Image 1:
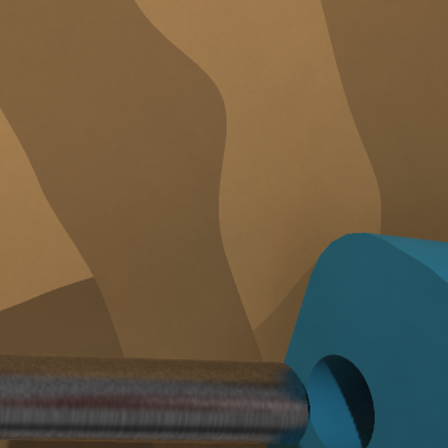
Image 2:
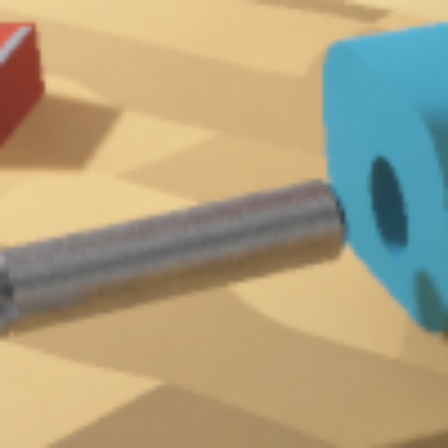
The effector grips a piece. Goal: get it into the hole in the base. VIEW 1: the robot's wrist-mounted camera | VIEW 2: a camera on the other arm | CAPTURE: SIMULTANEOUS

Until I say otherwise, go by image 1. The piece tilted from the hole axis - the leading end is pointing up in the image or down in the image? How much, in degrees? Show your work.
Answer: Leading end at (290, 402)
30 mm back along its center line: (41, 396)
If it were straight, that would be at (44, 383)
The difference has a component of 13.6 px down in the image
At about 9.66 px/mm, that's 13.6 / 9.66 = 1.4 mm
Its back end leans asin(1.4 / 30) = 3° that way, so its leading end points up in the image
Answer: Up, 3°

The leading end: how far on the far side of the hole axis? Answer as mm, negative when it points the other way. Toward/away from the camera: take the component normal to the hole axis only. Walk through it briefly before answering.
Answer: Image 1: leading end at (290, 402), hole at (338, 405)
Image 2: leading end at (333, 217), hole at (388, 207)
Let g be the gap along the axis, d the offset away from image 1's camera, and s the offset downward in image 1
s ≈ 0.2 mm
In image 1 it looks 5.0 mm out along the axis: 0.79 g + 0.61 d = 5.0
In image 2 it looks -0.1 mm across the axis (down is positive): 0.99 d - 0.15 s = -0.1
Solving: g = 6.4 mm, d = -0.1 mm
Answer: -0.1

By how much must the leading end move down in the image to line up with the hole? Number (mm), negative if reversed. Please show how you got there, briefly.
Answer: Leading end at (290, 402), hole at (338, 405)
Gap along the axis ≈ 6.3 mm
Pushed straight in, it lands at (339, 406)
Its miss has a component of 1.5 px down in the image
Scale that way ≈ 9.19 px/mm
Offset = 1.5 / 9.19 = 0.2 mm
Answer: -0.2

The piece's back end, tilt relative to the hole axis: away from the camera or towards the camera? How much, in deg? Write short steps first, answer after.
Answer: Leading end at (290, 402)
30 mm back along its center line: (41, 396)
If it were straight, that would be at (44, 383)
The difference has a component of 3.0 px away from the camera
At about 2.94 px/mm, that's 3.0 / 2.94 = 1.0 mm
Its back end leans asin(1.0 / 30) = 2° that way, so its leading end points towards the camera
Answer: Away, 2°
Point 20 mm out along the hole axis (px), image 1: (181, 392)
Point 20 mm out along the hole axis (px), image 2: (211, 242)
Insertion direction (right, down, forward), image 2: [0.94, -0.23, 0.27]
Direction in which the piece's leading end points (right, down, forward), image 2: [0.91, -0.26, 0.31]
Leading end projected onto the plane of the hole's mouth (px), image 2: (388, 206)

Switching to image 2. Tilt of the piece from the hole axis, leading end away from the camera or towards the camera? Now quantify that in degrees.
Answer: Away, 3°

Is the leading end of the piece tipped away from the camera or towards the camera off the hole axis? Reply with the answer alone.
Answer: Away
